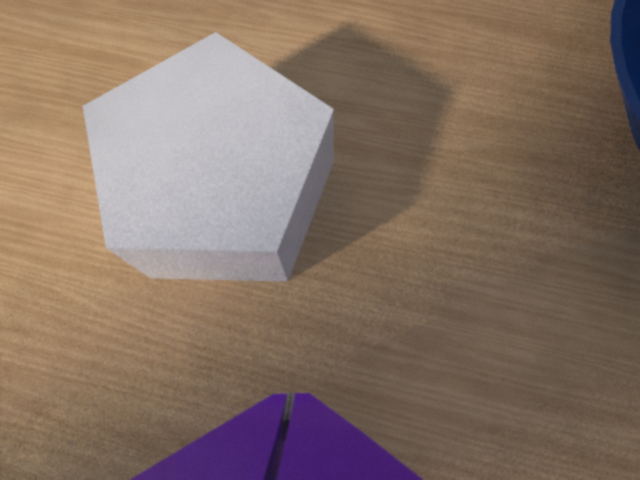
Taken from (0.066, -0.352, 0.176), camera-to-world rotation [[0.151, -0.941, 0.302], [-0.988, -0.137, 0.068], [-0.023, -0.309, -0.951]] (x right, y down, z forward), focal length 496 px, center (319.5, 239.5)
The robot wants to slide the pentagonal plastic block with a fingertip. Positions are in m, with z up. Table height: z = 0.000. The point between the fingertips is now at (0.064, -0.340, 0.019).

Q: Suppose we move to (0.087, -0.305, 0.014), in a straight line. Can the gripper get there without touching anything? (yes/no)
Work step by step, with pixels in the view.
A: Path of the gripper's tip: (291, 402) to (198, 311)
Height above the table: 0.019 m to 0.014 m
Nothing is in the way.
Answer: yes

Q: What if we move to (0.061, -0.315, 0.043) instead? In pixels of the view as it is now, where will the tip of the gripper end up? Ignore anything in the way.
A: (186, 396)

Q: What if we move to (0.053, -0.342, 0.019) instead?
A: (290, 441)

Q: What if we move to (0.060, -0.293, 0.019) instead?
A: (137, 392)
